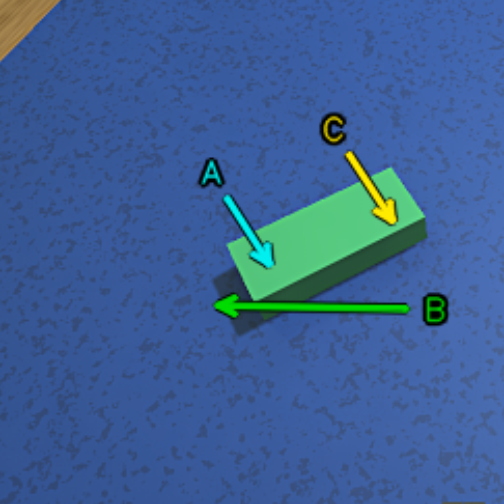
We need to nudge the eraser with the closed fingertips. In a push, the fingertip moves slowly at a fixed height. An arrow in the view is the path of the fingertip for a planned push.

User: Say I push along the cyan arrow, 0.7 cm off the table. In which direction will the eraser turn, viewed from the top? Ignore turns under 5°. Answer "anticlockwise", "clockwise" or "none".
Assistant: anticlockwise
